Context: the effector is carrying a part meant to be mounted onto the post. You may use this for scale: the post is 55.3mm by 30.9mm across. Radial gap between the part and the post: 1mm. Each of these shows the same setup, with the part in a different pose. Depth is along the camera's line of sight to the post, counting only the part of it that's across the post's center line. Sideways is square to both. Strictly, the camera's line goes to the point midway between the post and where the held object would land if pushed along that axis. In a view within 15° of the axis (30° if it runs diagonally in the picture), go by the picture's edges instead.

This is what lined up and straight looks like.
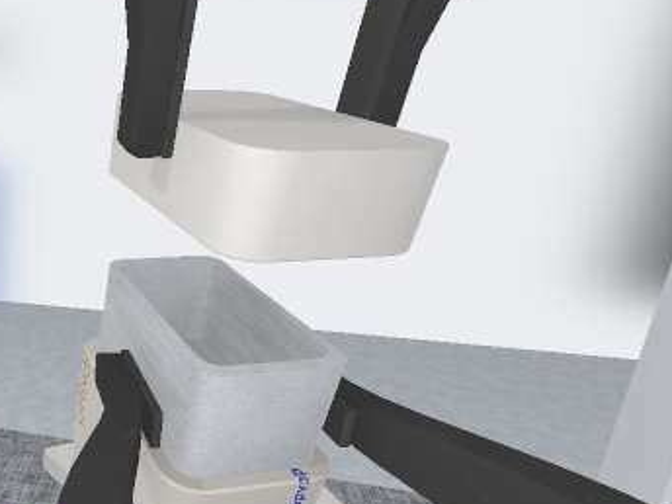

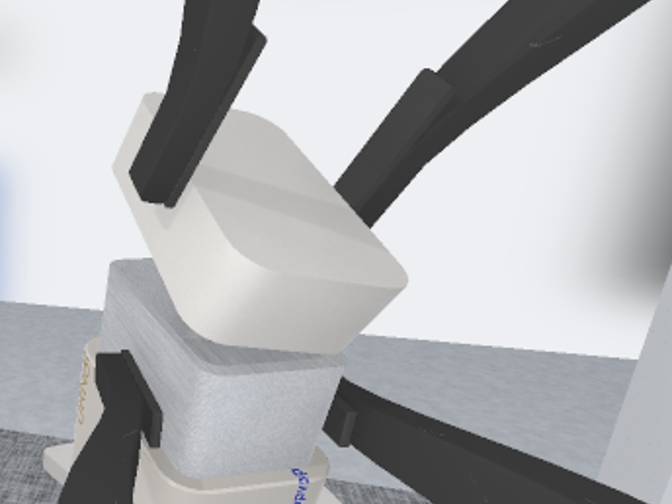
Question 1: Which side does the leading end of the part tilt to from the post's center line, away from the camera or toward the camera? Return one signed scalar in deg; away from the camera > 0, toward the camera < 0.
+10

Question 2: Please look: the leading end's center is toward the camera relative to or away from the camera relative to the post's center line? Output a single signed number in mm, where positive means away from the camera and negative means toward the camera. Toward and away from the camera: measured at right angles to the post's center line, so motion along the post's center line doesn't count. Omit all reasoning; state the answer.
+2.1
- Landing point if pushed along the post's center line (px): [204, 299]
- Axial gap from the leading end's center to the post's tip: 13.0 mm

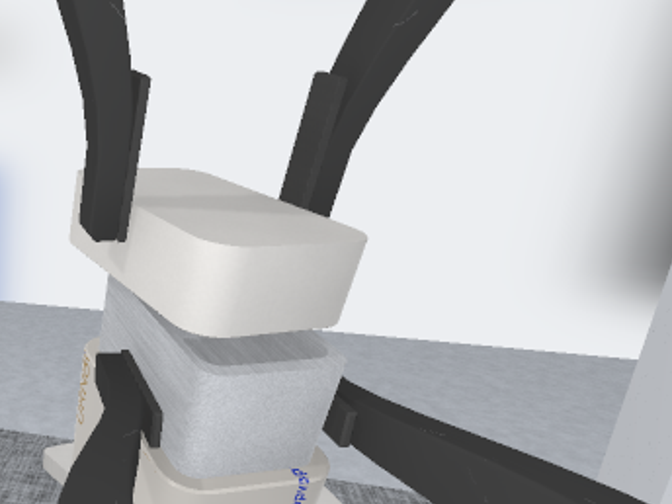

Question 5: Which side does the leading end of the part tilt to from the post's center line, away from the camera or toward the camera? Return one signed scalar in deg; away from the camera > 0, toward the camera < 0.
-3

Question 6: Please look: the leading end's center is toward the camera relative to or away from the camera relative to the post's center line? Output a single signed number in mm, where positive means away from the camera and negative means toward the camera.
+3.8
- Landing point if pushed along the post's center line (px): [182, 292]
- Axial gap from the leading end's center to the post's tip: 4.7 mm

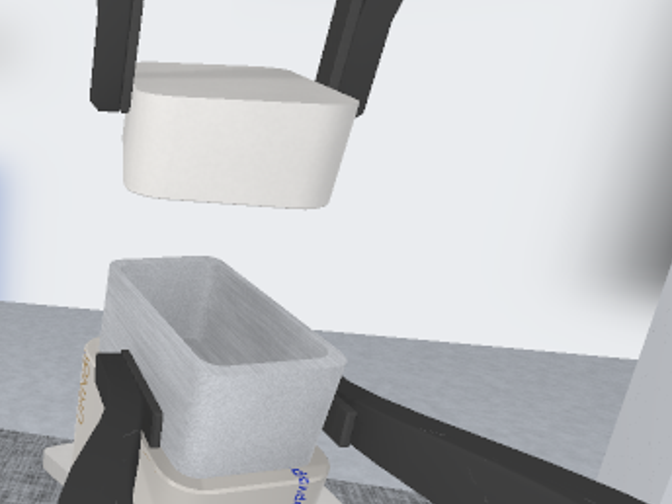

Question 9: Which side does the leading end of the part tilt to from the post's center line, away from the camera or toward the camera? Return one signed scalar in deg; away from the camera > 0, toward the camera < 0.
0

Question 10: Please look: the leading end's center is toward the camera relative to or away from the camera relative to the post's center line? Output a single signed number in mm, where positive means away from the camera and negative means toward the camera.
+11.7
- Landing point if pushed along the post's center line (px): [184, 279]
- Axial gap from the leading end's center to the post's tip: 27.8 mm

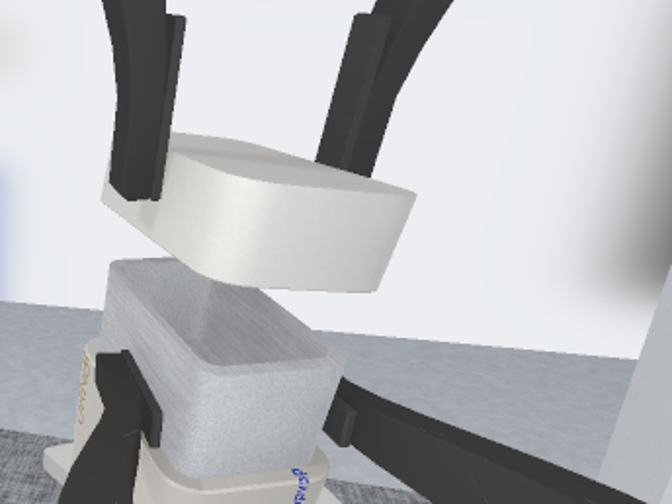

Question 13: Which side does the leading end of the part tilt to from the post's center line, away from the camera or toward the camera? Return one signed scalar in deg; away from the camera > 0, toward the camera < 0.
-6

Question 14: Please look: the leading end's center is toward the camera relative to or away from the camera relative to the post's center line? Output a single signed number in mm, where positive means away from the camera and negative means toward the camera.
+2.6
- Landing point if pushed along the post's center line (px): [204, 298]
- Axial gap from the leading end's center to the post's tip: 14.7 mm

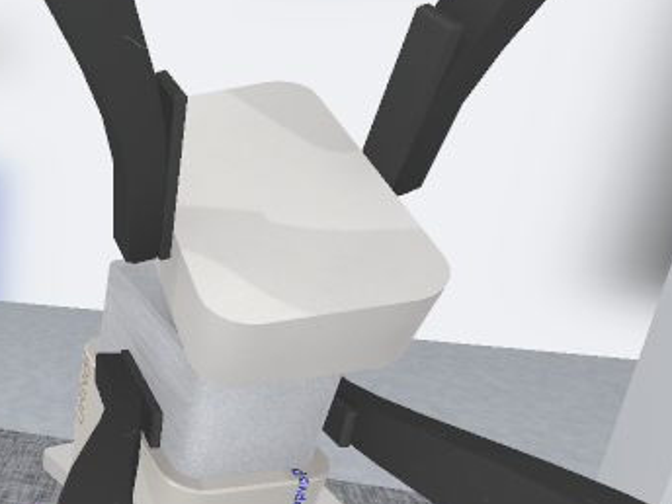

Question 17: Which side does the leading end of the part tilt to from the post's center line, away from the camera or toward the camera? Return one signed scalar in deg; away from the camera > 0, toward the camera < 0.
+24

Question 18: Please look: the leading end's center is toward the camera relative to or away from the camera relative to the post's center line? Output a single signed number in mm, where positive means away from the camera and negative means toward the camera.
-6.9
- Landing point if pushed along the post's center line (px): [230, 322]
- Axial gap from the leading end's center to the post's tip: 15.7 mm
